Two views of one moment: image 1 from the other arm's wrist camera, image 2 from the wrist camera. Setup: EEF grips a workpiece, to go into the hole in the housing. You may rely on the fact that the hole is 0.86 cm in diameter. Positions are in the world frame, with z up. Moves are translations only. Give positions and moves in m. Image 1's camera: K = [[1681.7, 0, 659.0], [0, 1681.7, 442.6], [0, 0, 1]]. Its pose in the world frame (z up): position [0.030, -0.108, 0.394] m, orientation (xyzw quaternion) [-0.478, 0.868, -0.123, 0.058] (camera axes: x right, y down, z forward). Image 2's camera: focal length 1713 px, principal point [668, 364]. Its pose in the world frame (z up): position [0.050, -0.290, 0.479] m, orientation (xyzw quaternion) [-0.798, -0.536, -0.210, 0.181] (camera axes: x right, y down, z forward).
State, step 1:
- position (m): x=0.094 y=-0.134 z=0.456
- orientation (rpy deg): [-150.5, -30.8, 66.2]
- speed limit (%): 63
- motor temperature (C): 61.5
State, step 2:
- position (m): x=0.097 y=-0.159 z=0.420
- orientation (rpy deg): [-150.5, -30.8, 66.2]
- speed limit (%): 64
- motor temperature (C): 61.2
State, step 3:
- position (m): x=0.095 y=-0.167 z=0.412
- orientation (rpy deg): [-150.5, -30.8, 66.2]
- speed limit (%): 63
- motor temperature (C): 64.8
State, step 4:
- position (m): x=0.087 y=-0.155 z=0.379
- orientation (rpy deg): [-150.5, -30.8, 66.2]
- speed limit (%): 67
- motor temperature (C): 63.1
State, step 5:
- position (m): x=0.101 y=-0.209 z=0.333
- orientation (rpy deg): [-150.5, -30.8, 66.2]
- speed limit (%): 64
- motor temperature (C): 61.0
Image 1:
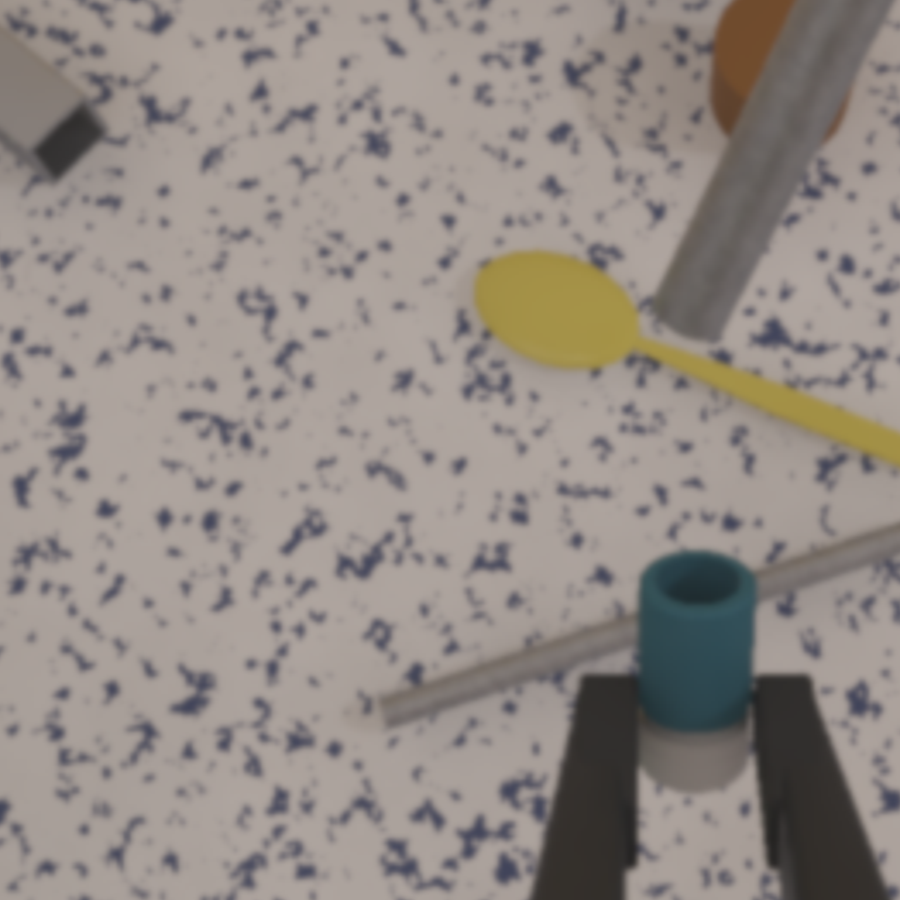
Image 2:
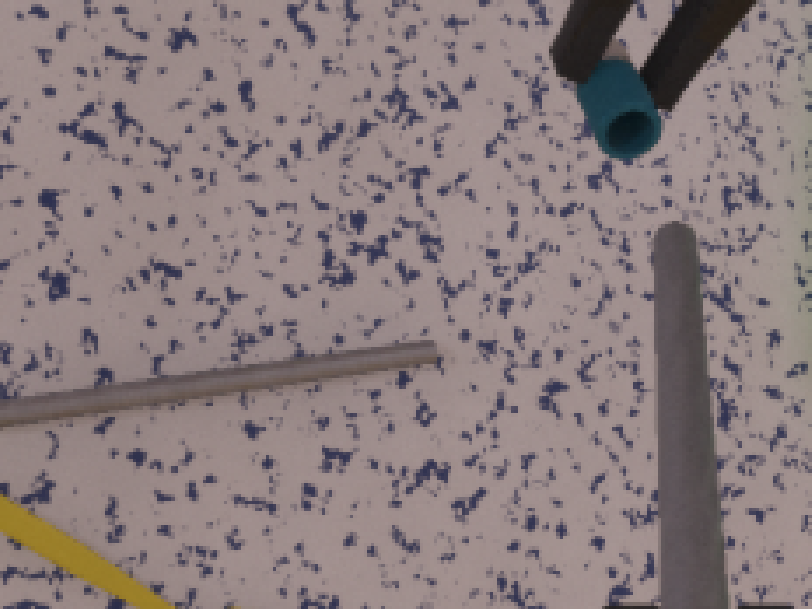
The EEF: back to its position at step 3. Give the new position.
x=0.095 y=-0.167 z=0.412

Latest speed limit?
64%
